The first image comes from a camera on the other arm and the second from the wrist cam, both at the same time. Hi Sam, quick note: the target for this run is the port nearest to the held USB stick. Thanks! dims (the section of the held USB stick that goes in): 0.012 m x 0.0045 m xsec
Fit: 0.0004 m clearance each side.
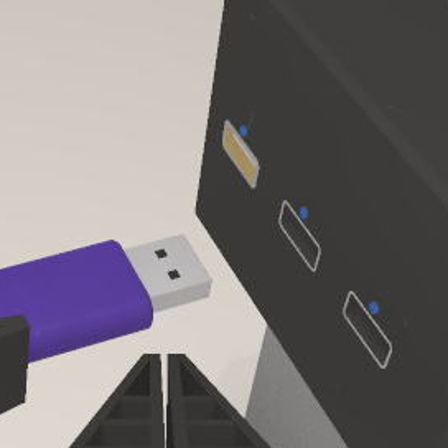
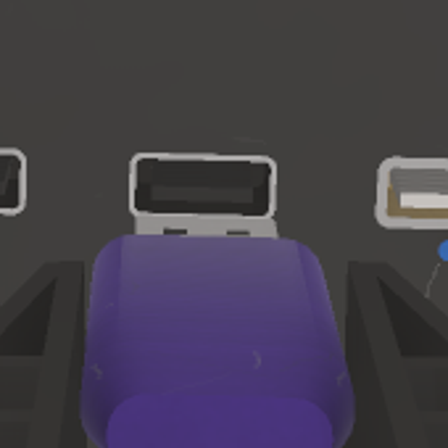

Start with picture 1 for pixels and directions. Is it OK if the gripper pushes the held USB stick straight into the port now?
Yes. It's lined up and straight, so push it straight in.
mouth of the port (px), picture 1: [299, 235]
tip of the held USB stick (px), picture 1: [196, 265]
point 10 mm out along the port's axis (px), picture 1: [249, 249]
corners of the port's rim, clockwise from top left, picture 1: [285, 201], [319, 249], [313, 270], [280, 223]
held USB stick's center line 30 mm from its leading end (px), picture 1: [33, 310]
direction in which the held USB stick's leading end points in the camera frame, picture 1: [0.92, -0.28, 0.26]
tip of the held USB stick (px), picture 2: [204, 241]
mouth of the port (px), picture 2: [202, 187]
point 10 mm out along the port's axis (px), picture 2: [204, 212]
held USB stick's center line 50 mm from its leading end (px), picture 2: [218, 429]
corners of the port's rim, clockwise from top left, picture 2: [135, 158], [271, 161], [268, 216], [134, 212]
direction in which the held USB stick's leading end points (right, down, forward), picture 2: [0.02, -0.30, 0.95]
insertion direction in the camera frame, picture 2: [0.02, -0.31, 0.95]
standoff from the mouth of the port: 20.5 mm
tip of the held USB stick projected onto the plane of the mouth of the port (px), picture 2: [200, 186]
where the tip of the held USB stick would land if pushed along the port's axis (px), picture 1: [299, 236]
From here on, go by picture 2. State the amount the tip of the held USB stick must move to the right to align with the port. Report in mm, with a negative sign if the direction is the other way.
0.2
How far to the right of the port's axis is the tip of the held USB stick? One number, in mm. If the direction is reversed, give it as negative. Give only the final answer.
-0.2
